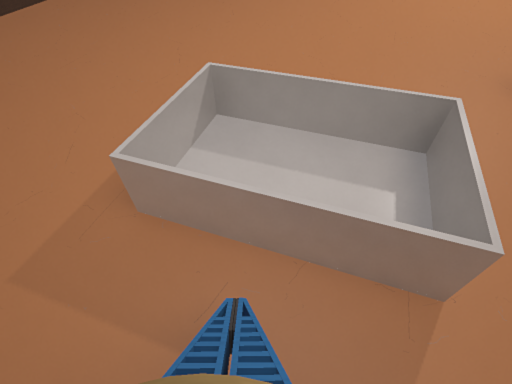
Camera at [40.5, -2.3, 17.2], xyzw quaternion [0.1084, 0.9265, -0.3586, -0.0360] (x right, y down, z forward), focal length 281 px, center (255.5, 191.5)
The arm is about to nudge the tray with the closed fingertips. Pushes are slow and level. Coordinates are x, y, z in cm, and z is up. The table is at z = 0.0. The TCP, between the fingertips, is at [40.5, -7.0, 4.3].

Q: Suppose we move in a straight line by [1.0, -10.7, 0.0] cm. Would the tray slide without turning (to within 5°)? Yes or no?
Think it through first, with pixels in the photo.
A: The push goes from [236, 308] to [195, 159].
In the photo, it goes mostly up.
The center of mass is at [298, 163]. Projected to the push's height, it's at [301, 139].
The push's line passes left of the center of mass.
Pushing up, left of the center of mass, turns it clockwise.
Answer: No

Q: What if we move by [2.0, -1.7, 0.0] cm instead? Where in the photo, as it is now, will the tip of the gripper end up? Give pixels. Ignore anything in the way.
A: [189, 283]

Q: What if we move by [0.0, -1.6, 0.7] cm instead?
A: [229, 269]

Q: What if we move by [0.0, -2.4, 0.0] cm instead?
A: [226, 262]

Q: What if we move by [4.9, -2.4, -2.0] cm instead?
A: [140, 299]

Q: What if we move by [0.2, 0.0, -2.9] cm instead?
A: [235, 329]

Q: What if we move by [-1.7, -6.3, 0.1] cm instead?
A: [245, 197]

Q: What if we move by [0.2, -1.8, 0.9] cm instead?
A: [223, 265]
